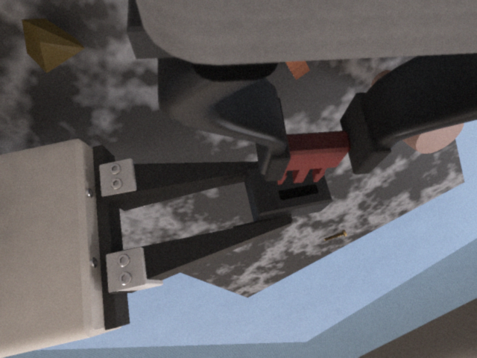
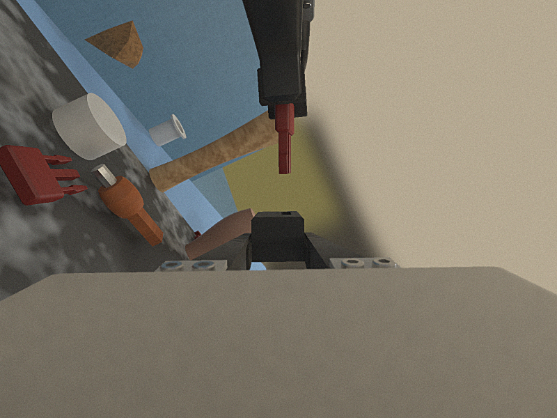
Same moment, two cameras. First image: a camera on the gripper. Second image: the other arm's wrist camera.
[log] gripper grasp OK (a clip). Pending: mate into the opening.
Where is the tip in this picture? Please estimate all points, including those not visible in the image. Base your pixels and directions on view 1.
(297, 178)
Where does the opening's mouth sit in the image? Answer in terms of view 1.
(298, 191)
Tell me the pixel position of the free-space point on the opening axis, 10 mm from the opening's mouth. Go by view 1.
(303, 185)
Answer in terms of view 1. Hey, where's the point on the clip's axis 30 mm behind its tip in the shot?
(311, 149)
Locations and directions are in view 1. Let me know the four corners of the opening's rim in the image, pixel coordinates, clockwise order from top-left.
(277, 190), (316, 183), (319, 193), (280, 200)
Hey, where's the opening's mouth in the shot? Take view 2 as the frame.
(286, 213)
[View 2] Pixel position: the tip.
(285, 173)
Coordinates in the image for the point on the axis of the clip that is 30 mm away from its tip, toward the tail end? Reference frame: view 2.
(285, 112)
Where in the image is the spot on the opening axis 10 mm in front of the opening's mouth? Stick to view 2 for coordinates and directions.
(286, 194)
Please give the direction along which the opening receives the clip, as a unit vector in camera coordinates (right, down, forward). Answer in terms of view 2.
[0.01, 1.00, 0.09]
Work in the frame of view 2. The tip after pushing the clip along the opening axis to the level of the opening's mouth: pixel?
(285, 214)
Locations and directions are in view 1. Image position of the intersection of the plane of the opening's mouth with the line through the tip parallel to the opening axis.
(287, 193)
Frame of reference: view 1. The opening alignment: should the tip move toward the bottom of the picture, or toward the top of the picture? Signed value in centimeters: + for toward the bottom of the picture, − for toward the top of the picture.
-0.07
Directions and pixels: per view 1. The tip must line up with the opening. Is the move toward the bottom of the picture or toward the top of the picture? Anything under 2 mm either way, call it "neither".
neither
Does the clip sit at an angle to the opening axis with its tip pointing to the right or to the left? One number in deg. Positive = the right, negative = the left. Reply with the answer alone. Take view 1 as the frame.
4
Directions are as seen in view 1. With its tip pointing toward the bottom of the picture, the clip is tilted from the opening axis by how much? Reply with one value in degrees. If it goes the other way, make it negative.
-1
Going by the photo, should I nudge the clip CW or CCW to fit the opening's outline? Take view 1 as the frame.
Nudge it 8° CCW.
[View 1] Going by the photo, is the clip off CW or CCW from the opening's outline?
It's off 8° CW.
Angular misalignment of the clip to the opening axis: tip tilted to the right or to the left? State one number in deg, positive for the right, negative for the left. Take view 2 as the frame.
-1
